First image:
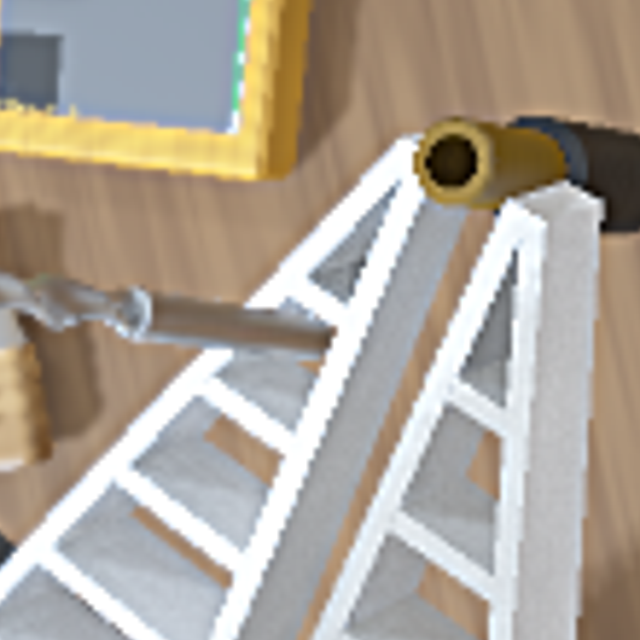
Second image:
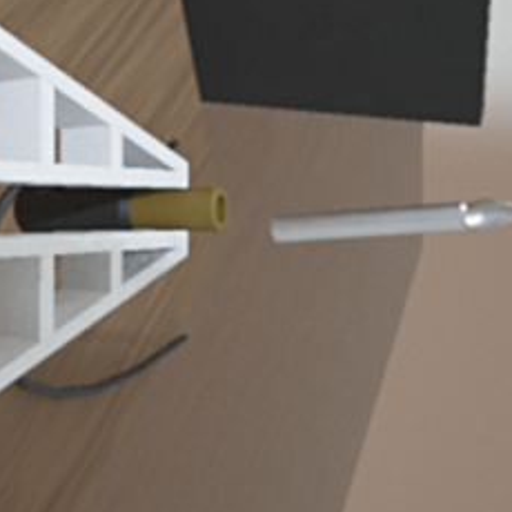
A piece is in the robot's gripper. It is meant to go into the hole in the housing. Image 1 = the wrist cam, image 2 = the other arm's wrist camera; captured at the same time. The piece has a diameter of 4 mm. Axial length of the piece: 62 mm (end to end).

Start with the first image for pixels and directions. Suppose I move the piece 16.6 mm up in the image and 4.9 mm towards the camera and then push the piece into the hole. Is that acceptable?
No. Tilt the piece's rear end 4 deg down in the image and 3 deg towards the camera, pivoting on its leading end. Then make that move, and push it straight in.
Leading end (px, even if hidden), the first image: (314, 338)
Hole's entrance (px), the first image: (452, 161)
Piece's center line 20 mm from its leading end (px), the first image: (184, 320)
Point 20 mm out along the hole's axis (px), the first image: (348, 148)
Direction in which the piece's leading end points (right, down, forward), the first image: [0.67, 0.09, 0.73]
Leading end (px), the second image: (273, 229)
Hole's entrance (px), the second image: (221, 209)
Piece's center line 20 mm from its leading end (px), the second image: (408, 219)
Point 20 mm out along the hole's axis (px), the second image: (332, 209)
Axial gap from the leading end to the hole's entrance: 14.8 mm
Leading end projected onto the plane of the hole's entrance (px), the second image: (184, 228)
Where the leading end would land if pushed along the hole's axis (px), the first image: (391, 337)
